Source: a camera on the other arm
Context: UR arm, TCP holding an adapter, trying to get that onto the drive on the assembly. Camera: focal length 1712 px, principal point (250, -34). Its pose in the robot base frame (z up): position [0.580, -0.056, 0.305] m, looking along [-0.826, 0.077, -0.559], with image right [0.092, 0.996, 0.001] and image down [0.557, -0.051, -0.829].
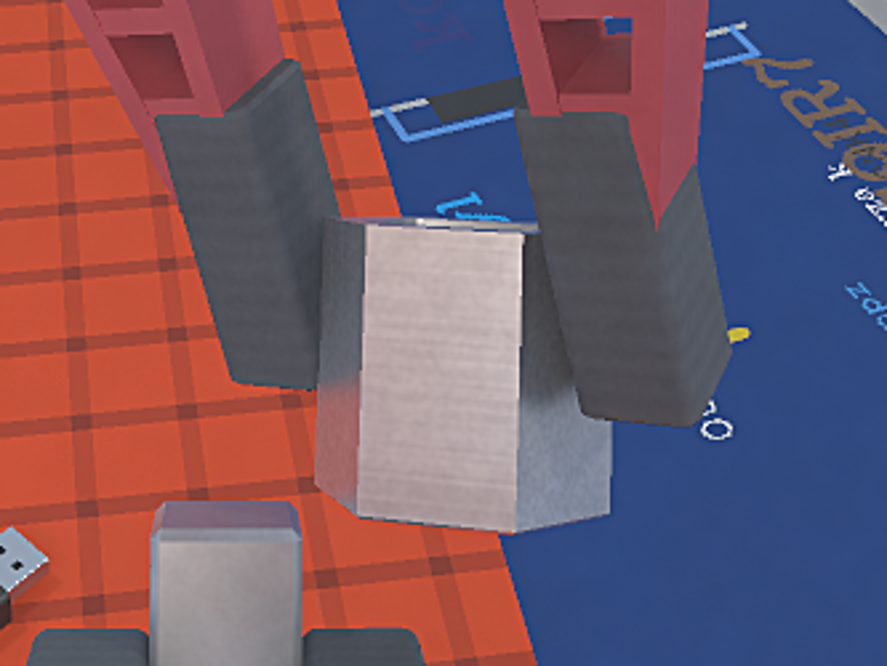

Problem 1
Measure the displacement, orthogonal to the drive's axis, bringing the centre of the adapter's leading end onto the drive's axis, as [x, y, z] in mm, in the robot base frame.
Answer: [-0.2, -20.3, 1.4]
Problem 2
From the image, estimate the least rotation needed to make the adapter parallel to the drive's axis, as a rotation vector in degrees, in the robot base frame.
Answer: [2, 0, 1]
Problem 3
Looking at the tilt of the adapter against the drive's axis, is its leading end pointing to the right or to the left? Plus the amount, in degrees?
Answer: Left, 2.3°
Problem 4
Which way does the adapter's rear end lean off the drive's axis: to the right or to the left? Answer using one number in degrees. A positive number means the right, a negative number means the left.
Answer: 2.3
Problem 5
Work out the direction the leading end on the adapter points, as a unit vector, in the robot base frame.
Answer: [0.63, -0.10, -0.77]
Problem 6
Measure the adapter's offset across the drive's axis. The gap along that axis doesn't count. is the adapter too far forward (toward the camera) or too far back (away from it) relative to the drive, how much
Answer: too far back, 3.2 mm
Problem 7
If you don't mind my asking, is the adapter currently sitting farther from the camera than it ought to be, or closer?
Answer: farther
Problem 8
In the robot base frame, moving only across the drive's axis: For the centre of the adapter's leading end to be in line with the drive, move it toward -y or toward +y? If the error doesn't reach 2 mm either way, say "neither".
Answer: -y
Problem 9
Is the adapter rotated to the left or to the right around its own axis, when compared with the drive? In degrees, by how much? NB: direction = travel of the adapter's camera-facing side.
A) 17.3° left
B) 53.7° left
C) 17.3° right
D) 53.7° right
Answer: A
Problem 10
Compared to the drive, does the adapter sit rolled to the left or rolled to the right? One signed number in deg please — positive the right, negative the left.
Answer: -17.3
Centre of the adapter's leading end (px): (458, 501)
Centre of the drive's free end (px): (226, 513)
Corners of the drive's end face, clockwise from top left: (165, 500), (287, 500), (292, 528), (160, 528)
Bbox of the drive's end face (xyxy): [160, 500, 292, 528]
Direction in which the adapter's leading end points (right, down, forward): [-0.04, 0.99, -0.10]
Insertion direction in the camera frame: [0.00, 1.00, -0.10]
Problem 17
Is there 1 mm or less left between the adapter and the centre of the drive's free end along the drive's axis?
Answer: Yes
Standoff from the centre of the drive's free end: 0.6 mm
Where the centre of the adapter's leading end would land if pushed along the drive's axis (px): (458, 508)
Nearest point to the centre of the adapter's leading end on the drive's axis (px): (226, 506)
